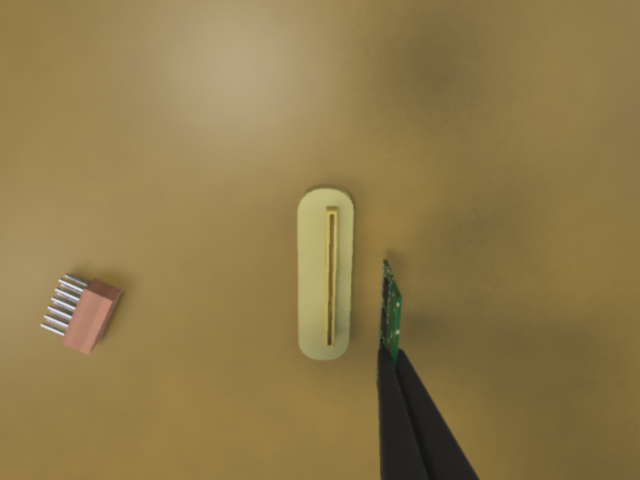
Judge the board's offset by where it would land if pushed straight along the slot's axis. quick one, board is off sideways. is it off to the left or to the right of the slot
to the right
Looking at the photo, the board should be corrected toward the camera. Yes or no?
Yes
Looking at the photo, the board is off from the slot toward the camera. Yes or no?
No
